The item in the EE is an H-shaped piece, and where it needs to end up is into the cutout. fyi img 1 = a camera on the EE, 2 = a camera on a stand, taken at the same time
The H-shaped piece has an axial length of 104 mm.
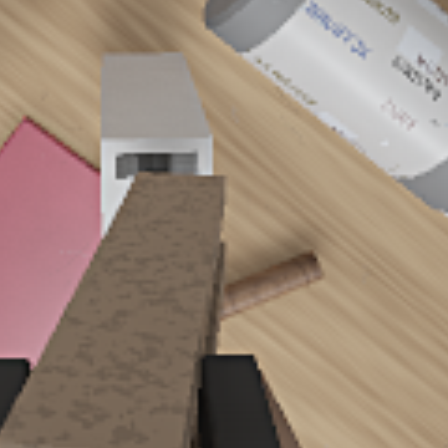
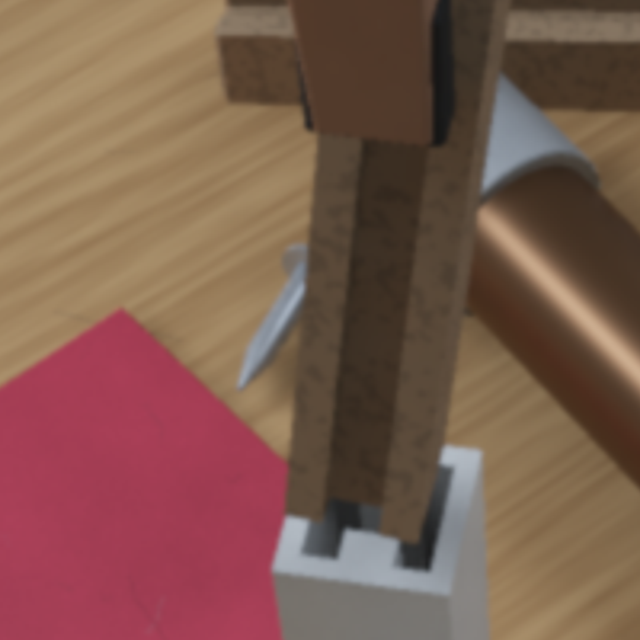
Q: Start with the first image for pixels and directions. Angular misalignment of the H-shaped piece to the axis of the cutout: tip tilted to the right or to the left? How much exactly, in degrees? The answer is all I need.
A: right, 9°

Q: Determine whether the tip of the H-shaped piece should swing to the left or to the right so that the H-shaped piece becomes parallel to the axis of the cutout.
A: left

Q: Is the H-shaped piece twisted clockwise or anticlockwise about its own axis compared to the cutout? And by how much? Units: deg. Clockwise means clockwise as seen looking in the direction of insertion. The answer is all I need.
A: clockwise, 1°

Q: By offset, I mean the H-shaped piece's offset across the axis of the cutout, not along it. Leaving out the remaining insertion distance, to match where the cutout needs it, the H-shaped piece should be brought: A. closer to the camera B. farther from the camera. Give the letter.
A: A

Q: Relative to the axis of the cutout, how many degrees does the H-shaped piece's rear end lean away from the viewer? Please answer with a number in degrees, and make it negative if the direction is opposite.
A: -8

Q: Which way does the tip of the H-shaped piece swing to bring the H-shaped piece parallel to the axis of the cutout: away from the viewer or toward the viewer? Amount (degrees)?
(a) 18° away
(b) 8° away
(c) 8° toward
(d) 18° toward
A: c

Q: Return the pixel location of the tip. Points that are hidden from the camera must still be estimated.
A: (182, 217)

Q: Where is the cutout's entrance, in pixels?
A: (157, 194)

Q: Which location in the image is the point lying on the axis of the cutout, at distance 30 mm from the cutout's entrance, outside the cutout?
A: (166, 258)

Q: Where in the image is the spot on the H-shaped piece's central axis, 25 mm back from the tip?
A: (169, 260)

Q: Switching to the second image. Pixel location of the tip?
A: (363, 488)

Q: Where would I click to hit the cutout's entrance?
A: (378, 510)

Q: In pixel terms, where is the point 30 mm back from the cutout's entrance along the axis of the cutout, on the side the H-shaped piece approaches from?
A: (365, 379)

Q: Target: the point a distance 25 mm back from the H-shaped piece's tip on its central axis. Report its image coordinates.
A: (379, 356)

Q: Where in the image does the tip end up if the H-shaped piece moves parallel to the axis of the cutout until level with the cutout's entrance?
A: (368, 535)

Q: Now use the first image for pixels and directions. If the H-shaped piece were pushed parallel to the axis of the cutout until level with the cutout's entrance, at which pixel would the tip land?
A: (177, 196)
